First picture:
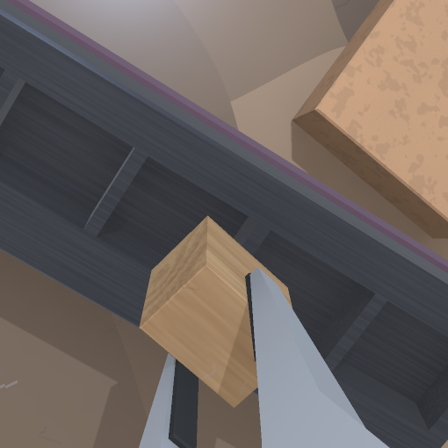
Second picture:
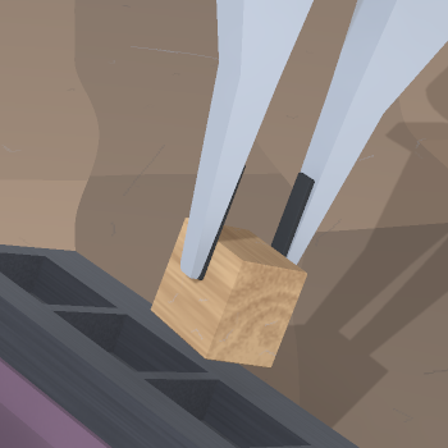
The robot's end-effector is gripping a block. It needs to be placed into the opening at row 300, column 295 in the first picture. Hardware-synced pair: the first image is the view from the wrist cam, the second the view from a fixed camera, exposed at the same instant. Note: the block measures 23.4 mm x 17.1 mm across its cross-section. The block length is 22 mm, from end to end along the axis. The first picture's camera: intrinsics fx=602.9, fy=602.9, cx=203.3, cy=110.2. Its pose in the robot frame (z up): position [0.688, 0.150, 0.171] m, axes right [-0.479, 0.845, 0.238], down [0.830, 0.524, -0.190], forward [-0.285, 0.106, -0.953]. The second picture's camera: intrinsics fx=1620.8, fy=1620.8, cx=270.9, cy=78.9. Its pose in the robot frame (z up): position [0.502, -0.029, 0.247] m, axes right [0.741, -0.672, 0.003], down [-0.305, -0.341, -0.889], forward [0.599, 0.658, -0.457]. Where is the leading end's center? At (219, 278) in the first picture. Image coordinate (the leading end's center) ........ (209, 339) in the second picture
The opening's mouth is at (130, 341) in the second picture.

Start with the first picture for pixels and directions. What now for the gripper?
Turn the block 11.3 deg counterclockwise, as seen from its back end. Move the block 15.9 mm right and 14.0 mm away from the camera. Then slide it straight in.
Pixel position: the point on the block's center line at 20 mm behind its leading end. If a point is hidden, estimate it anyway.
(220, 333)
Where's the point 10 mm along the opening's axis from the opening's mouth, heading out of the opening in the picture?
(301, 324)
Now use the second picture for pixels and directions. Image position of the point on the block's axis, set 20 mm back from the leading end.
(243, 252)
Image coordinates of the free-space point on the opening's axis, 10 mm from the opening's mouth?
(145, 299)
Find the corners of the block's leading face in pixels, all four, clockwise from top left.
(150, 310), (214, 320), (270, 368), (204, 359)
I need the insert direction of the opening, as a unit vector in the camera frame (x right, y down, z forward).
[-0.35, 0.93, 0.13]
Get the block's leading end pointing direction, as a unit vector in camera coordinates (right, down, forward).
[-0.35, 0.93, 0.12]
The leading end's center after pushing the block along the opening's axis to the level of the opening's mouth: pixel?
(191, 386)
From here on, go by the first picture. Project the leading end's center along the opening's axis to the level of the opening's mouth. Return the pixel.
(219, 255)
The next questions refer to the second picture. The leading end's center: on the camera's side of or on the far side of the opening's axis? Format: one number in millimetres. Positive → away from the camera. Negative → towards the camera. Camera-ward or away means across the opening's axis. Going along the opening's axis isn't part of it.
-14.1
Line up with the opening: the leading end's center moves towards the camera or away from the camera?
Away
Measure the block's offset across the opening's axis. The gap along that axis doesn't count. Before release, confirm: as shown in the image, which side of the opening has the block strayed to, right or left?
Right
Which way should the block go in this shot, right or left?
It should go left.
